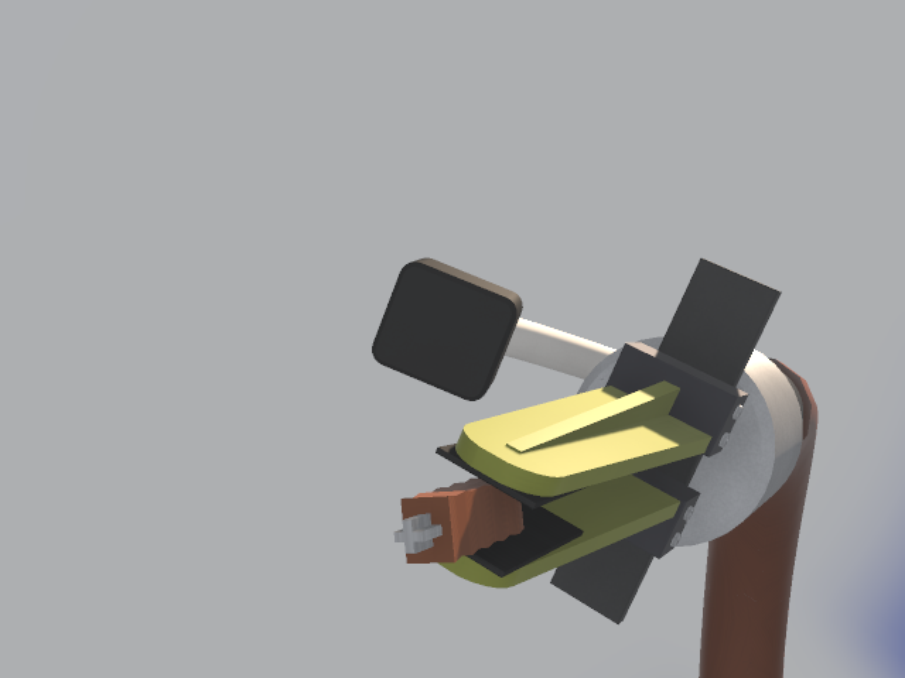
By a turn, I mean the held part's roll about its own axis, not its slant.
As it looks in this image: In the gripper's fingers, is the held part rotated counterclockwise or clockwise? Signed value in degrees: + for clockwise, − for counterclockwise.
-31.5
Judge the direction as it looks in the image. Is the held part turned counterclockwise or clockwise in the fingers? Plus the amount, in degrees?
Counterclockwise, 31.5 degrees
